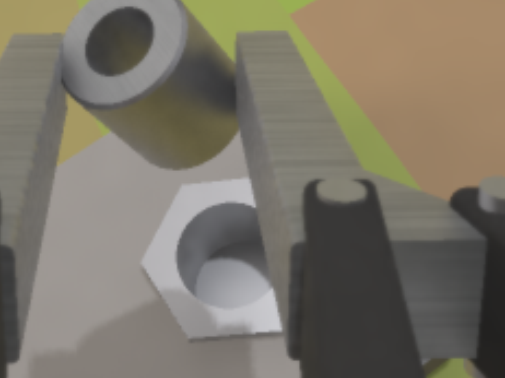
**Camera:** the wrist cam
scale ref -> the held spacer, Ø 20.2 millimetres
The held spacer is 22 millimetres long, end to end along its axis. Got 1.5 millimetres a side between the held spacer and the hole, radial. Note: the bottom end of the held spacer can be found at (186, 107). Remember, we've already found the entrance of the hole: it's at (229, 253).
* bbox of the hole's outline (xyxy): [176, 202, 283, 308]
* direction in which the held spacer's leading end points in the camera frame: [0.44, 0.52, 0.73]
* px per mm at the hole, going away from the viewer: 4.5
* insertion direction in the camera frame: [0.21, 0.58, 0.79]
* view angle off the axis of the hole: 21 deg
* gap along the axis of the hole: 72.5 mm
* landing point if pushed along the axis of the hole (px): (248, 267)
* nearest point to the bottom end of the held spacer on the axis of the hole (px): (161, 91)
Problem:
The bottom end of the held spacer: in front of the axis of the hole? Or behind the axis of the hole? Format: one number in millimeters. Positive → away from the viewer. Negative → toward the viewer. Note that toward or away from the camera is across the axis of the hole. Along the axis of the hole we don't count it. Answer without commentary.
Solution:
-4.4
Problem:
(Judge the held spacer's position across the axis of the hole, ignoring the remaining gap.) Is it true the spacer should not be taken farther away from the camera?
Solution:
No
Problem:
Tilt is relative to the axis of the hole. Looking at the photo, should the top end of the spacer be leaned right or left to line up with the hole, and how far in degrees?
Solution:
Right, 14°
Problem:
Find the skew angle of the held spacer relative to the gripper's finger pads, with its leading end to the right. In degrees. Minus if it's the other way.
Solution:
26
